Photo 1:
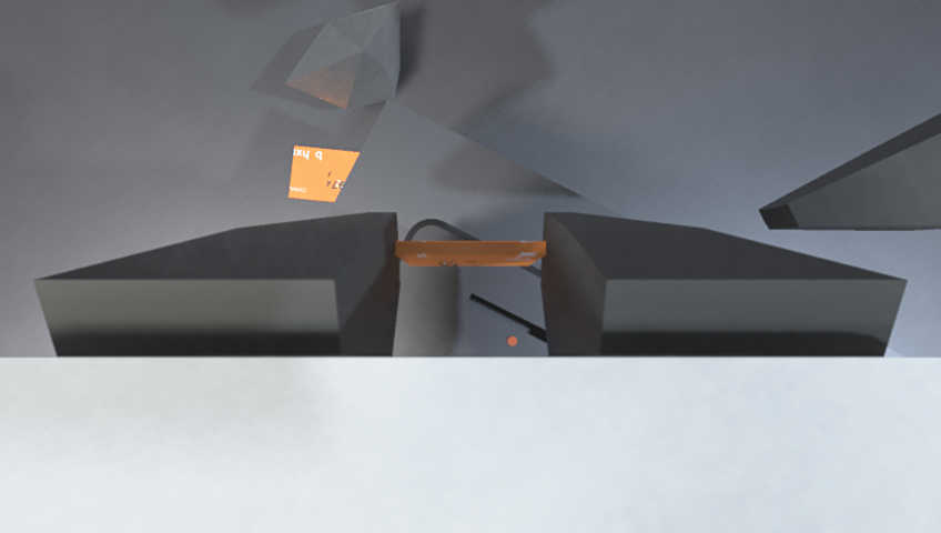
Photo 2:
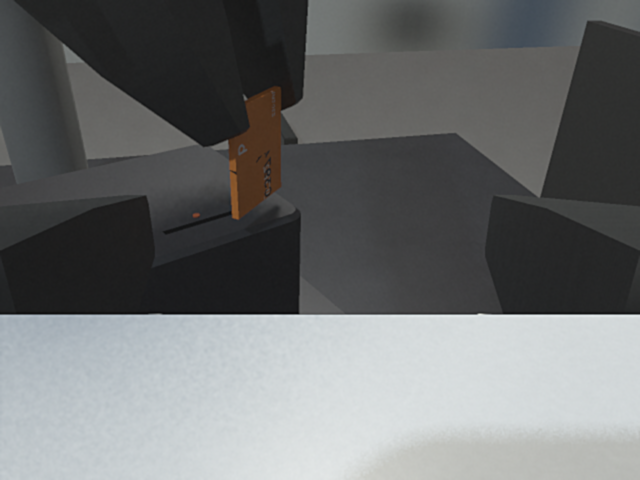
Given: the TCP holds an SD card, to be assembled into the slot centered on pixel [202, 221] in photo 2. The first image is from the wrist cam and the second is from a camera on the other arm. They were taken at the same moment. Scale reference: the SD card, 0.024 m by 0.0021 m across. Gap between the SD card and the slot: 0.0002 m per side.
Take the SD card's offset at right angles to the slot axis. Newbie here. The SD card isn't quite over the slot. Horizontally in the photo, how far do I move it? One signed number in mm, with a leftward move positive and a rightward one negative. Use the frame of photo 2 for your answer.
+16.8 mm
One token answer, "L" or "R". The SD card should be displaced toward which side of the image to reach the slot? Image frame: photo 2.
L
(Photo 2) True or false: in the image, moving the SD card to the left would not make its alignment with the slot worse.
True
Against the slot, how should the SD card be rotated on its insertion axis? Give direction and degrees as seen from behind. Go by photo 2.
Clockwise 27°
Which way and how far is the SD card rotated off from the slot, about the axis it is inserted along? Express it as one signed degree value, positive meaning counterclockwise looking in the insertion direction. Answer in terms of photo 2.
+27°
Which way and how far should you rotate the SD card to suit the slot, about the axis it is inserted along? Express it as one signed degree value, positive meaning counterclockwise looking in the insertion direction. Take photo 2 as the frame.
-27°
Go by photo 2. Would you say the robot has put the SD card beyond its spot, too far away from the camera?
Yes
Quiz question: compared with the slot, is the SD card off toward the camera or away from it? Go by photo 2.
Away from it
